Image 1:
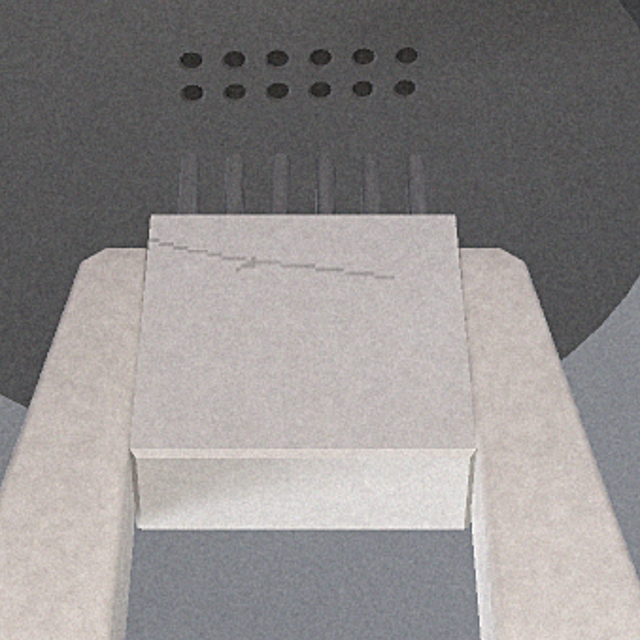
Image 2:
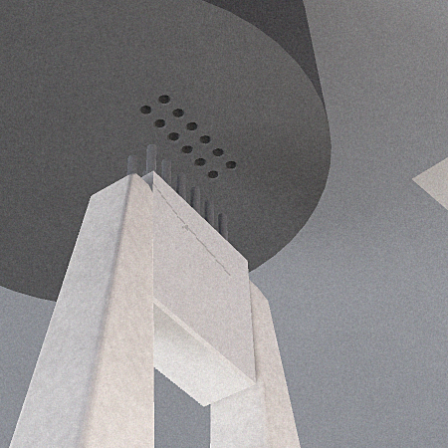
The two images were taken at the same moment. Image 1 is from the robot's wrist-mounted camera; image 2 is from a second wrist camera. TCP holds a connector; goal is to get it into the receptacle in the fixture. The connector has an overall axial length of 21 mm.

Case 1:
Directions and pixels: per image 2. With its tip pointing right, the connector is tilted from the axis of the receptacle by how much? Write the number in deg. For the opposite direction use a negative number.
+1
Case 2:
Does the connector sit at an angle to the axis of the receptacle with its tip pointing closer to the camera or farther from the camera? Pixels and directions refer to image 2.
Farther
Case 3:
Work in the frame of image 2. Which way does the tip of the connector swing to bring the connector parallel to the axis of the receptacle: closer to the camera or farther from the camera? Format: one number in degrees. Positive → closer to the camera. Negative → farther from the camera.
+2
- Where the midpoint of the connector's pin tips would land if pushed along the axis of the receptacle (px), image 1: (298, 96)
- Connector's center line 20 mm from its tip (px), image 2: (177, 342)
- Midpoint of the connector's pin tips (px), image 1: (303, 175)
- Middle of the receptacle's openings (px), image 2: (189, 139)
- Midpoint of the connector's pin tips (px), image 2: (178, 188)
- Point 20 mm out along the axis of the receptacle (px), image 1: (313, 338)
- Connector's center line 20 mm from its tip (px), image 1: (303, 469)
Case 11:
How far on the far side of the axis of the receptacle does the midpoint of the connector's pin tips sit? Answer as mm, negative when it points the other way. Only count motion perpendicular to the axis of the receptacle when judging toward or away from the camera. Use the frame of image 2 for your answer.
+0.9
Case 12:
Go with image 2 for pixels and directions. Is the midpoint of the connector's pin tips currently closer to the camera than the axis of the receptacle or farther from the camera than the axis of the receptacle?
Farther
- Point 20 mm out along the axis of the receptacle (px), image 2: (195, 281)
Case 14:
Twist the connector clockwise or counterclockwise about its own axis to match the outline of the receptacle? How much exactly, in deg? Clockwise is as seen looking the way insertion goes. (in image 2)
0°
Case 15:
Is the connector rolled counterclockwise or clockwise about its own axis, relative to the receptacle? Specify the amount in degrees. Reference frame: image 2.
0°
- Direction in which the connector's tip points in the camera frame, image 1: [0.00, -0.60, 0.80]
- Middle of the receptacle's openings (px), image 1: (299, 75)
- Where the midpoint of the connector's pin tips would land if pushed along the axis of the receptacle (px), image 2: (177, 145)
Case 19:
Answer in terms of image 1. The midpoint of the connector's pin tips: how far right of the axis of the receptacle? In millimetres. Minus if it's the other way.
-0.1
